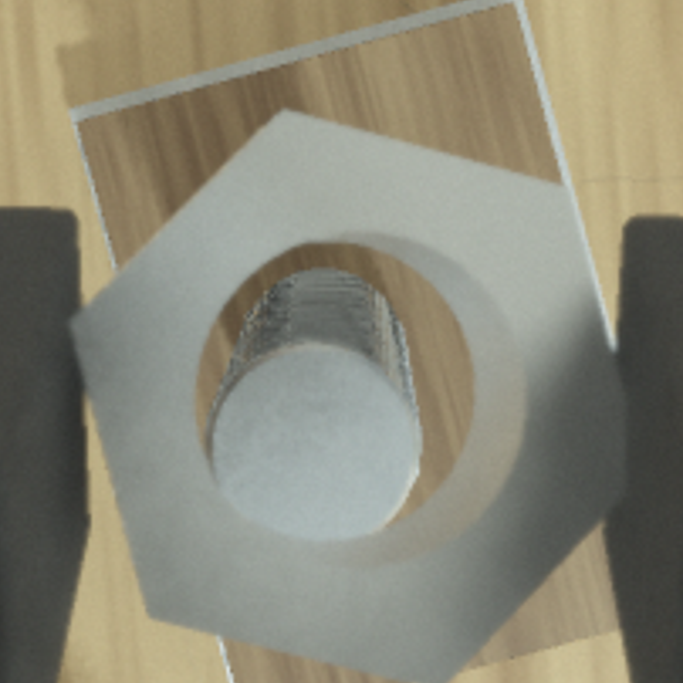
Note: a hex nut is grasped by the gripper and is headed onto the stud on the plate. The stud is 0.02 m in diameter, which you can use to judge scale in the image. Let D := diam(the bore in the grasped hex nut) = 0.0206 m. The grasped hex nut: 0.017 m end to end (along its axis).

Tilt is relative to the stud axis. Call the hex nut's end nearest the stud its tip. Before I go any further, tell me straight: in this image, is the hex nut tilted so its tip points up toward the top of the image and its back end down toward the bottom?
No
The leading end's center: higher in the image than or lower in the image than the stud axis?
Higher
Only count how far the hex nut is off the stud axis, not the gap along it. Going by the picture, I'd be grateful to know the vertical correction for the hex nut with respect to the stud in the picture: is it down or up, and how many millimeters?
Down, 12.9 mm
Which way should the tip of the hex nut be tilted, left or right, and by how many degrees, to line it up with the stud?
Right, 7.6 degrees
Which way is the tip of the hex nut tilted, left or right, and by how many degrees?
Left, 7.6 degrees
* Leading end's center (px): (328, 390)
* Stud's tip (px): (312, 450)
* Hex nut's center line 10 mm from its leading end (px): (347, 395)
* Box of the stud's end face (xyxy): [212, 351, 412, 548]
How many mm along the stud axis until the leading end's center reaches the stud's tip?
Can't tell exactly from nearly end-on: probably 44 to 65 mm. A side view would help.
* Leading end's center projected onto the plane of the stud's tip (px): (334, 307)
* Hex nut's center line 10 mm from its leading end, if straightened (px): (326, 414)
